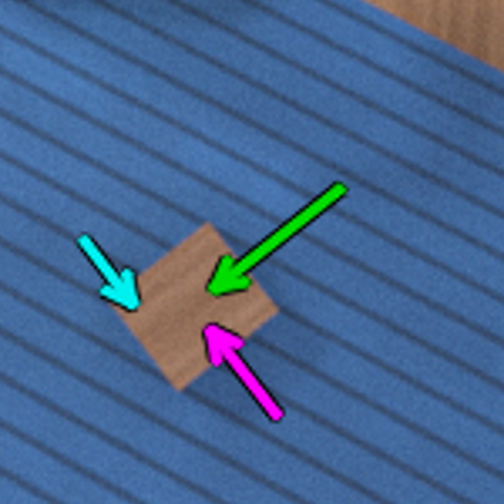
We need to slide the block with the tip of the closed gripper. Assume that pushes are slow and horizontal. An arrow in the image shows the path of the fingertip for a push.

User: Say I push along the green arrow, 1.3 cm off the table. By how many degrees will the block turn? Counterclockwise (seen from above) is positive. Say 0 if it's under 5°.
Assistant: 0

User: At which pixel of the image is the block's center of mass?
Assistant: (193, 307)

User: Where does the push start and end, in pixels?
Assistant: From (340, 189) to (215, 288)
